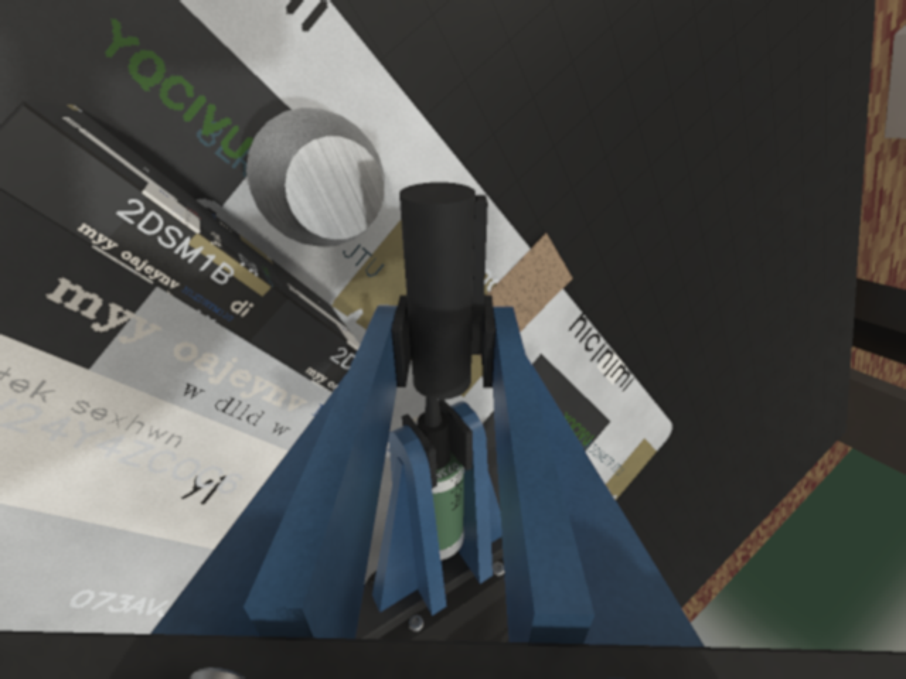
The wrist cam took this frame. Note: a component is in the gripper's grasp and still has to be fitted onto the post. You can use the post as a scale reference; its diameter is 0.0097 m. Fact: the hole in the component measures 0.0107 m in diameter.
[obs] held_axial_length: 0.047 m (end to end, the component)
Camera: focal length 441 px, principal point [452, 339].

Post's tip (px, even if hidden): [431, 393]
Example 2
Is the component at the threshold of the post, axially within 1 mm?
No
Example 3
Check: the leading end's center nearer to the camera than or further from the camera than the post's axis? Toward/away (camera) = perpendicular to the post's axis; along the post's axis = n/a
Nearer
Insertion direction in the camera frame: [0.00, 0.83, 0.56]
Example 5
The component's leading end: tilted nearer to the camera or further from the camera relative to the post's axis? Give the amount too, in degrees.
0°
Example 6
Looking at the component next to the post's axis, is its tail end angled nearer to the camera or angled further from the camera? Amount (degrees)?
0°
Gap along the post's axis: 5.8 mm
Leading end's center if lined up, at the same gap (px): [430, 376]
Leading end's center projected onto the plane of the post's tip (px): [442, 398]
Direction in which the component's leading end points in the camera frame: [0.00, 0.83, 0.56]
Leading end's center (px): [442, 381]
